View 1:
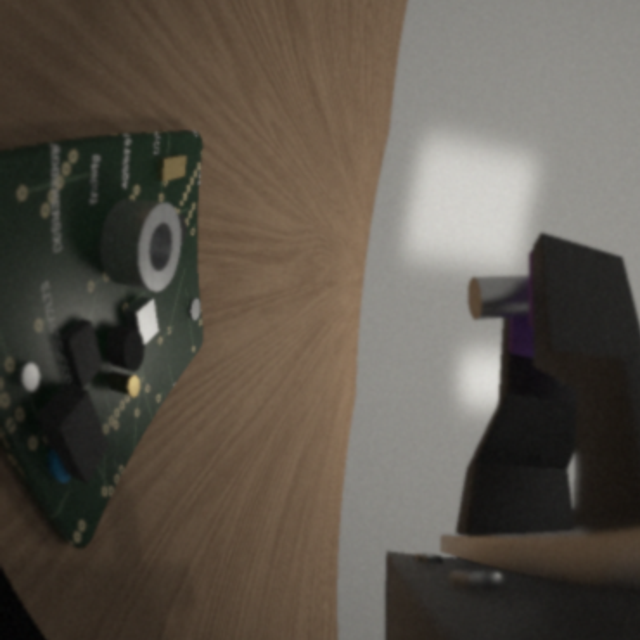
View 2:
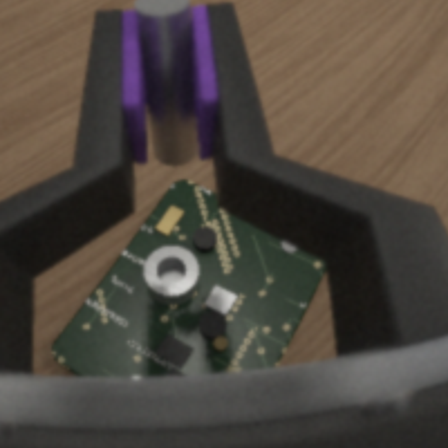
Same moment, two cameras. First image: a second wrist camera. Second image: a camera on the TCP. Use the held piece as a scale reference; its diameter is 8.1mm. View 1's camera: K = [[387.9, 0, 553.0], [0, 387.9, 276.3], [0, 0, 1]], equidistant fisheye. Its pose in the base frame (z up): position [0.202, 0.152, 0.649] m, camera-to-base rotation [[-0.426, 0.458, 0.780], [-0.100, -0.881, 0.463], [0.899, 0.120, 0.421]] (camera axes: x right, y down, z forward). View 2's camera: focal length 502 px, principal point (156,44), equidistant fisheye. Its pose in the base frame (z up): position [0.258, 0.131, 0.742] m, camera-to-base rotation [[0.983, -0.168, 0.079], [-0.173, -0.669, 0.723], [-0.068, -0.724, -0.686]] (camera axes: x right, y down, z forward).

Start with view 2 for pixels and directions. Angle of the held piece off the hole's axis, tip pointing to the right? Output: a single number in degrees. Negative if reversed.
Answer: 0
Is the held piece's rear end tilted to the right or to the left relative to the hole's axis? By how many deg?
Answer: 0°
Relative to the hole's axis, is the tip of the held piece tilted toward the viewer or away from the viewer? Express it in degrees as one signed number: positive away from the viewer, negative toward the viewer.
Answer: -10
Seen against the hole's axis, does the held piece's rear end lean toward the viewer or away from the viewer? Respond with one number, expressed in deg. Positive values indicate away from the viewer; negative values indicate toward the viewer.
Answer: 10
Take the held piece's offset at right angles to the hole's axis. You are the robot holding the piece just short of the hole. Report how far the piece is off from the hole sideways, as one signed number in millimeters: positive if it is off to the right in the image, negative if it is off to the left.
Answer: +3.5 mm
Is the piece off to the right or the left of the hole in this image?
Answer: The right
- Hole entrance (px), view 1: (161,247)
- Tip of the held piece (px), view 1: (474,298)
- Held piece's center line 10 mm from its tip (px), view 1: (522,295)
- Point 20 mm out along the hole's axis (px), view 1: (252,260)
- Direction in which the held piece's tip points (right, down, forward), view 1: [-0.86, 0.03, -0.50]
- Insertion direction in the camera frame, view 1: [-0.90, -0.12, -0.42]
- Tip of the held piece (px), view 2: (175,150)
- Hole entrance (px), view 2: (171,270)
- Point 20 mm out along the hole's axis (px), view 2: (167,242)
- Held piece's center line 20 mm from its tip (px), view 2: (167,61)
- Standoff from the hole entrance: 60.6 mm
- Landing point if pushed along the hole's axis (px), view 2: (183,268)
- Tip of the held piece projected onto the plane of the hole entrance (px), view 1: (167,258)
